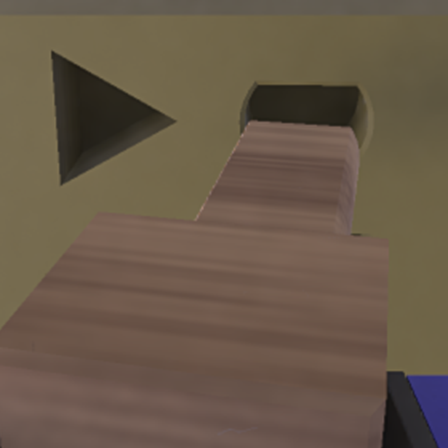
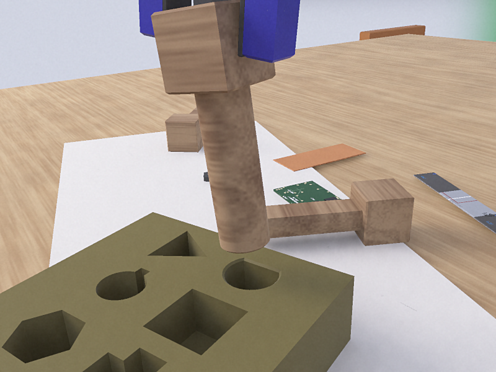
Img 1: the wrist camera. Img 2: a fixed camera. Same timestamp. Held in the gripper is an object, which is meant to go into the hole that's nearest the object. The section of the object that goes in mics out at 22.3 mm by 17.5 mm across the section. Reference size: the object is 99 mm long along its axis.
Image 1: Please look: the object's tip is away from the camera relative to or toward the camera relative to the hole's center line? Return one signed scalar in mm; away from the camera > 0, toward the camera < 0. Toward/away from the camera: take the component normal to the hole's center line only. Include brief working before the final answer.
Image 1: tip at (298, 155), hole at (306, 123)
Image 2: tip at (245, 242), hole at (251, 272)
Let g be the gap along the axis, d the offset away from image 1's camera, and s the offset to the right in image 1
s ≈ -1.9 mm
In image 1 it looks 5.7 mm out along the axis: 0.29 g + 0.96 d + 0.02 s = 5.7
In image 2 it looks 13.0 mm out along the axis: 0.84 g - 0.48 d - 0.26 s = 13.0
Solving: g = 15.6 mm, d = 1.3 mm
=> 1.3

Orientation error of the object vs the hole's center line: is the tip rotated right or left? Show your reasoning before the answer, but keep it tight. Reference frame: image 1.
Tip at (298, 155)
50 mm back along its center line: (260, 273)
If it were straight, that would be at (307, 276)
The difference has a component of 46.7 px left
At about 7.55 px/mm, that's 46.7 / 7.55 = 6.2 mm
Its back end leans asin(6.2 / 50) = 7° that way, so its tip points right
=> right

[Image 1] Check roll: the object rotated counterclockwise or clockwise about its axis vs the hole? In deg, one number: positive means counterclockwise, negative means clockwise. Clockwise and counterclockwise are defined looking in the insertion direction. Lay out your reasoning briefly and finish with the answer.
Across its tip, its midline runs from (245, 151) to (353, 159)
Matched to the hole, that would run from (245, 151) to (353, 158)
So it's rolled about 1° clockwise
=> -1
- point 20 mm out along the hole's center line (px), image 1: (309, 155)
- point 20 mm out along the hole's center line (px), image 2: (250, 233)
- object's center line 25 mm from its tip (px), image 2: (237, 190)
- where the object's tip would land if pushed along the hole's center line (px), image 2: (246, 272)
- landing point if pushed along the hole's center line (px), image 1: (297, 130)
